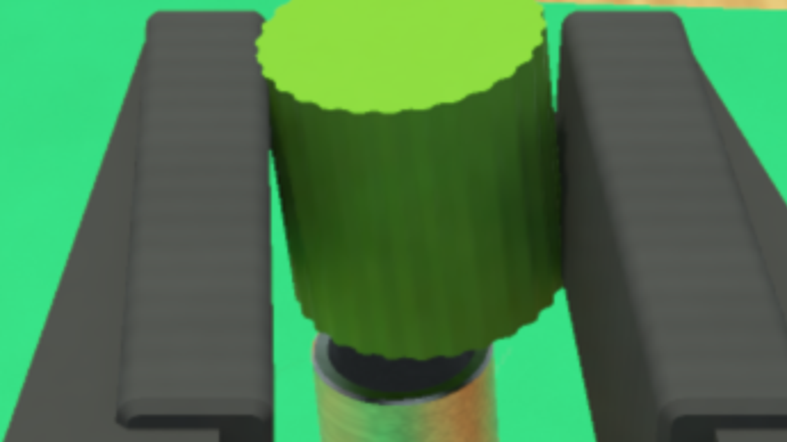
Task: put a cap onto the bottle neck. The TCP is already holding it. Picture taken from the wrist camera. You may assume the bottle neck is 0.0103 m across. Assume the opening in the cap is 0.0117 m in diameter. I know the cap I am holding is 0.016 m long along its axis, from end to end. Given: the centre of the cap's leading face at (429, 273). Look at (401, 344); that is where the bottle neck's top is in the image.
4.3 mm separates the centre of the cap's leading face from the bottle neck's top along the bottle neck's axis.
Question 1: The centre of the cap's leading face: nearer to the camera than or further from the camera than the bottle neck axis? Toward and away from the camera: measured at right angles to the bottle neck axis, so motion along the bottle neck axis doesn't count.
further
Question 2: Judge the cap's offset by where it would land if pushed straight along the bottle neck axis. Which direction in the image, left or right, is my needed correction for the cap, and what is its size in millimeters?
Left, 2 mm
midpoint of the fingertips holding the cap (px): (410, 116)
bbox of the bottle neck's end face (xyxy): [311, 290, 493, 403]
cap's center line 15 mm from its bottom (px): (401, 46)
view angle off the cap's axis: 53.5°
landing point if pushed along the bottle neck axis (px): (434, 334)
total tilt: 2.3°
